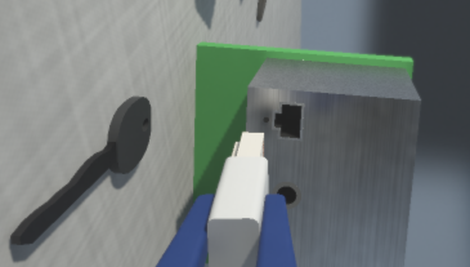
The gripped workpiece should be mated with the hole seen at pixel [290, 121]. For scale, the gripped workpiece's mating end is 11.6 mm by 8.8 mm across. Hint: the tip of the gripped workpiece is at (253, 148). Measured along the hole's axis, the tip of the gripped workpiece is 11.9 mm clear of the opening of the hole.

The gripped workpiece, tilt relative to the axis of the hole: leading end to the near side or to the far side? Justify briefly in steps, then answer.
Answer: If it were straight, the gripped workpiece would be seen about 30° from end-on
It's seen about 35° from end-on
Its back end leans 35 - 30 = 5° to the far side, so its leading end points to the near side
Answer: near side
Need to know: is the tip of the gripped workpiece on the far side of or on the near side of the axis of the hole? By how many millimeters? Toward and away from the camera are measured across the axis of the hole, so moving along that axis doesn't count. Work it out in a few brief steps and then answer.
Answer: Leading end at (253, 148), hole at (290, 121)
Gap along the axis ≈ 11.9 mm
Pushed straight in, it lands at (260, 131)
Its miss has a component of 19.7 px to the far side
Scale that way ≈ 2.74 px/mm
Offset = 19.7 / 2.74 = 7.2 mm
Answer: far side, 7.2 mm
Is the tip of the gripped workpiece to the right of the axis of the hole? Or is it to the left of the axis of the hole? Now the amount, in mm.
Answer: left, 8.5 mm
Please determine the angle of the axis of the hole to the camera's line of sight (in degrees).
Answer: 25 degrees
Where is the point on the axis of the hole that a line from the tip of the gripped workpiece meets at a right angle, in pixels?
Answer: (286, 137)
